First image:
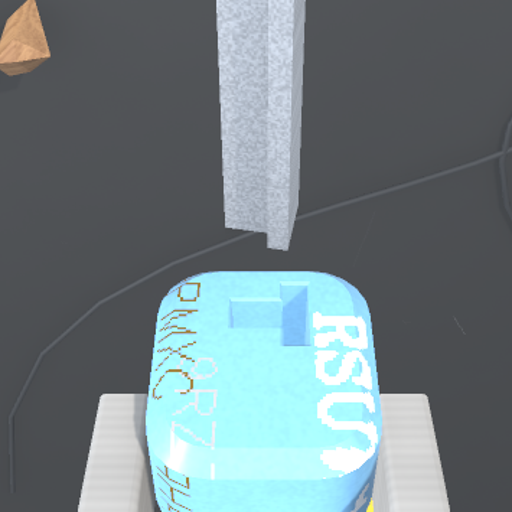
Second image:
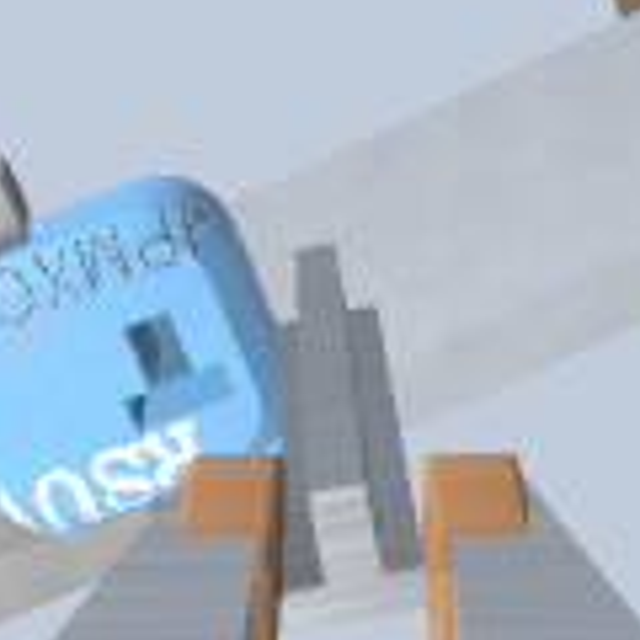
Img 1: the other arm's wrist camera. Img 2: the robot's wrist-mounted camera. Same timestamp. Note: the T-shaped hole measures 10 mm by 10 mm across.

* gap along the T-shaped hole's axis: 0.1 mm
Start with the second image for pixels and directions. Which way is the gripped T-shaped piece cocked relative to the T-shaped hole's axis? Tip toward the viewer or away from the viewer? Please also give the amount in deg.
0.0°
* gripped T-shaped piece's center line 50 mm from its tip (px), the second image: [343, 494]
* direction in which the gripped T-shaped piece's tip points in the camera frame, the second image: [-0.04, -0.37, 0.93]
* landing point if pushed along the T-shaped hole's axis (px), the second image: [323, 294]
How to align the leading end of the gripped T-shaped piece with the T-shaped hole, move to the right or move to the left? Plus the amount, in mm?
left, 14.4 mm
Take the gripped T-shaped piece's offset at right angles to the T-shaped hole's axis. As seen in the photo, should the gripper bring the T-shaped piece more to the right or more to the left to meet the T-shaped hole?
It should bring it more to the left.
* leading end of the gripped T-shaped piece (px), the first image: [260, 222]
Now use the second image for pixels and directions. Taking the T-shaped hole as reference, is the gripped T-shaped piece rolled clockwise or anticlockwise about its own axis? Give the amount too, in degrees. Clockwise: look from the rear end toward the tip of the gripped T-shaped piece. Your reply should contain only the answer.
clockwise, 10.7°
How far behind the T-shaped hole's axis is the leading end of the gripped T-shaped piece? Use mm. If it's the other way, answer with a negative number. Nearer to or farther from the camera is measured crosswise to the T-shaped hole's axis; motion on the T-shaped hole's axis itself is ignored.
-7.9
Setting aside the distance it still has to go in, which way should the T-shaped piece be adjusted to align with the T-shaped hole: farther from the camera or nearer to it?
Farther
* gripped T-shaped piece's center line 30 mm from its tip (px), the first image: [259, 44]
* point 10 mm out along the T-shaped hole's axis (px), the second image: [162, 403]
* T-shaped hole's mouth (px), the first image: [270, 312]
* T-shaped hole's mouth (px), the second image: [168, 368]
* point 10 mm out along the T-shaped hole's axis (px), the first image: [270, 259]
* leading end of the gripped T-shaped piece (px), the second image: [323, 294]
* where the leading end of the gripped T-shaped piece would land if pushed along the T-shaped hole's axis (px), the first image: [260, 223]
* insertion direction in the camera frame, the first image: [0.00, 0.76, 0.65]
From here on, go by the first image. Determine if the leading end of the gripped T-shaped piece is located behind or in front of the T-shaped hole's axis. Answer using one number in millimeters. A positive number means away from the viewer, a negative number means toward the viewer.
16.4
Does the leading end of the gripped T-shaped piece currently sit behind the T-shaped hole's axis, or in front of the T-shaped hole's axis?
behind
